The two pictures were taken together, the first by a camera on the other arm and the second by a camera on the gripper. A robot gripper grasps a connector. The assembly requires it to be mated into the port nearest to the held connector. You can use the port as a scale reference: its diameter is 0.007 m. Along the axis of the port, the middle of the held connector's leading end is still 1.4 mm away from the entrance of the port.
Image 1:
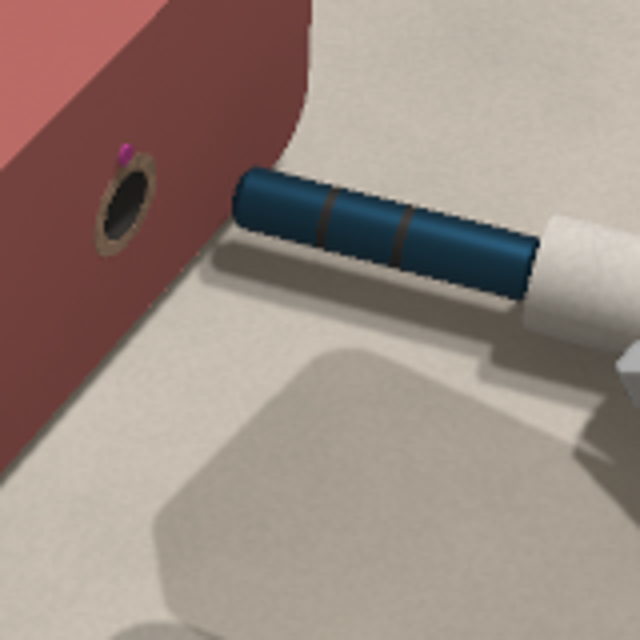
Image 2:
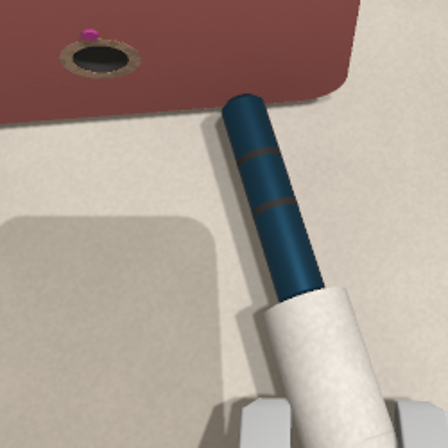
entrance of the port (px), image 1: (125, 205)
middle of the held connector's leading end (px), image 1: (238, 194)
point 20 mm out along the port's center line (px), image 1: (316, 291)
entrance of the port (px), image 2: (100, 59)
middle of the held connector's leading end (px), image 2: (240, 101)
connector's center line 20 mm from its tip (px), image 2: (281, 231)
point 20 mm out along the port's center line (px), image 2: (101, 208)
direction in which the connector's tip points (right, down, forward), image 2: [-0.30, -0.88, 0.37]
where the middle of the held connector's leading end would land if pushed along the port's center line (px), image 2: (240, 93)
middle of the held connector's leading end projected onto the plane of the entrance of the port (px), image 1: (227, 189)

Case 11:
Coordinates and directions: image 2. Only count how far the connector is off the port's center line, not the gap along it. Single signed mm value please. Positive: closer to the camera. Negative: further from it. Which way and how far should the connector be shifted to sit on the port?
10.7

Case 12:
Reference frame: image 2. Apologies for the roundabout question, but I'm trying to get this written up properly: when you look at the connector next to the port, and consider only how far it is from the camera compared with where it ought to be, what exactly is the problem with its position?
It's too far from the camera

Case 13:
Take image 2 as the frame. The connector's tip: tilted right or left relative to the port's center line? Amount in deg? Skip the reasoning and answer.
11.8° left
